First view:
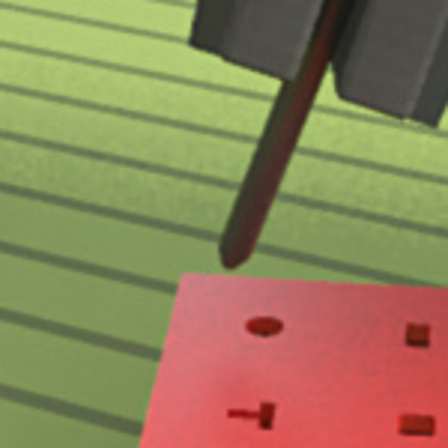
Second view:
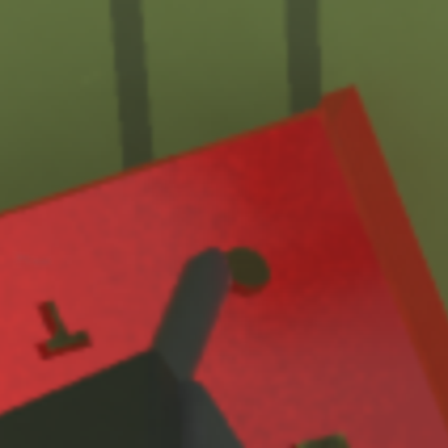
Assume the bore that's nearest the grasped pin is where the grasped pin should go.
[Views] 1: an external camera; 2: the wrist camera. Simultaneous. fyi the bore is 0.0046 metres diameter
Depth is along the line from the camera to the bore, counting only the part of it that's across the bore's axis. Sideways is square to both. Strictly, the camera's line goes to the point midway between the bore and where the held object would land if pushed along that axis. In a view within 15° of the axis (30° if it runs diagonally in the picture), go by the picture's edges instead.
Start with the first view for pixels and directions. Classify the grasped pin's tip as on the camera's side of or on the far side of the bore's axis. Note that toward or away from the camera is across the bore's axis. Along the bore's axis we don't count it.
far side
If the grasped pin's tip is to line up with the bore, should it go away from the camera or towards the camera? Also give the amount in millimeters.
towards, 1 mm
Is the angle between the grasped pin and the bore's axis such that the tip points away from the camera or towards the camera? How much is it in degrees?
away, 12 degrees
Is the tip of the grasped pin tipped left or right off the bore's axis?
left
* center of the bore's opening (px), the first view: (264, 326)
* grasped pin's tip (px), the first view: (228, 265)
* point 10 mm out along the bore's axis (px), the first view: (266, 251)
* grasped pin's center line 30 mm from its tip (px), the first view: (308, 64)
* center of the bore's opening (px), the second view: (243, 271)
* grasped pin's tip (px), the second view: (215, 254)
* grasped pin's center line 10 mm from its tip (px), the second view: (180, 339)
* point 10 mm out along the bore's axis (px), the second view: (215, 319)
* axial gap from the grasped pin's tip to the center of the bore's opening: 7 mm
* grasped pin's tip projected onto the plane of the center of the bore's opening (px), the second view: (235, 222)
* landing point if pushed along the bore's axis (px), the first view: (227, 319)
